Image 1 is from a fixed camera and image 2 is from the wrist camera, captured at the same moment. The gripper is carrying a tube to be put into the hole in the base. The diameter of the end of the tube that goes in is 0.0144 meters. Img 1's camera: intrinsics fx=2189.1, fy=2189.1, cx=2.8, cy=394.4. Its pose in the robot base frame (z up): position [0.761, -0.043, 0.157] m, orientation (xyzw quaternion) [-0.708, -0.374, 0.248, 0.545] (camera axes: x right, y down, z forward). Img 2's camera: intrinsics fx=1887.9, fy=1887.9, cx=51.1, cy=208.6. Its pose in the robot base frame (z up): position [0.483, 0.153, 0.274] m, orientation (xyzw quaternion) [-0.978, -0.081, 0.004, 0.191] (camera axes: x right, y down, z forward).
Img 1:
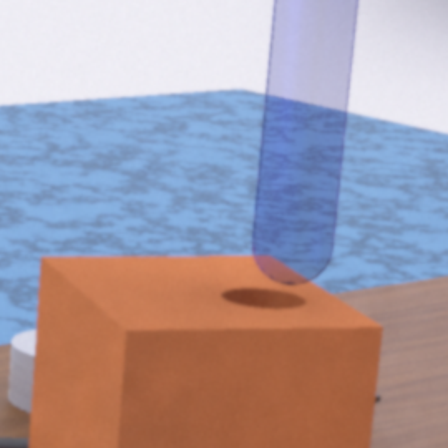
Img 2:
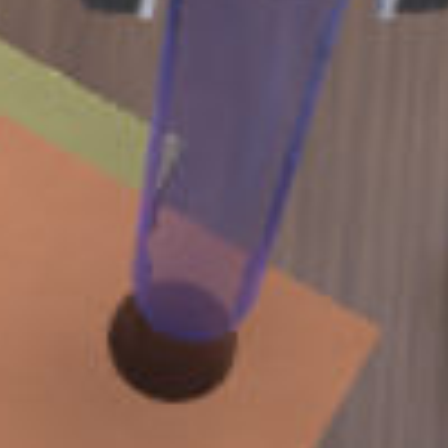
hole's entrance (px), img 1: [263, 298]
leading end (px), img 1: [288, 283]
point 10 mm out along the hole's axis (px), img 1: [268, 243]
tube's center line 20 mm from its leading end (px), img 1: [299, 171]
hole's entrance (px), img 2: [172, 340]
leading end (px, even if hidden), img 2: [190, 297]
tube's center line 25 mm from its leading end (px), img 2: [209, 212]
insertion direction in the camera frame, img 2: [-0.02, 0.37, 0.93]
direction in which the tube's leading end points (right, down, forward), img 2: [-0.01, 0.39, 0.92]
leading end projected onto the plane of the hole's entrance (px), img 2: [189, 305]
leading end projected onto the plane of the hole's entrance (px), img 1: [287, 297]
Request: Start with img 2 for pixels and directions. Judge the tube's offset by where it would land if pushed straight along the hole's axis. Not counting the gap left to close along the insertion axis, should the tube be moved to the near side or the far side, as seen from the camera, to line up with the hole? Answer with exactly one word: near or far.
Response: near
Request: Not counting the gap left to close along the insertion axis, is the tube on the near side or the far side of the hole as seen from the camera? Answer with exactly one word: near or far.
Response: far
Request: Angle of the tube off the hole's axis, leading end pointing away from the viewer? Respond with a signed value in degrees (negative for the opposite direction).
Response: -1
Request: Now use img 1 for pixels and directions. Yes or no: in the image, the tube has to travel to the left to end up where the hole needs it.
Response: Yes
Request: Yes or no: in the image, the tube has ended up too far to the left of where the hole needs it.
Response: No
